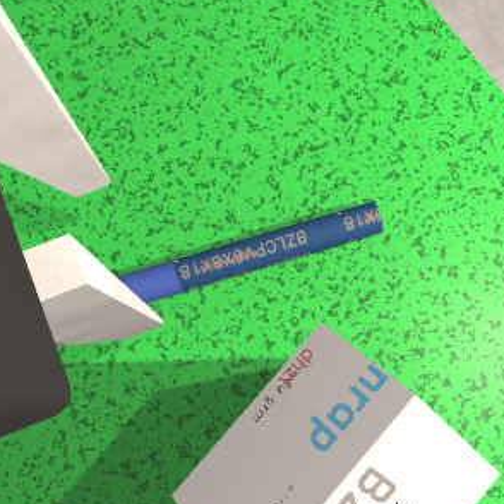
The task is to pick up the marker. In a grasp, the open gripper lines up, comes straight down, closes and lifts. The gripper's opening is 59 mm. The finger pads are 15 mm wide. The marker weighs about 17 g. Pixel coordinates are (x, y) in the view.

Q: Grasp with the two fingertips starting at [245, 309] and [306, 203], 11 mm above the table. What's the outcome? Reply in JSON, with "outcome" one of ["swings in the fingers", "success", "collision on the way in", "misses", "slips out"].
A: {"outcome": "slips out"}
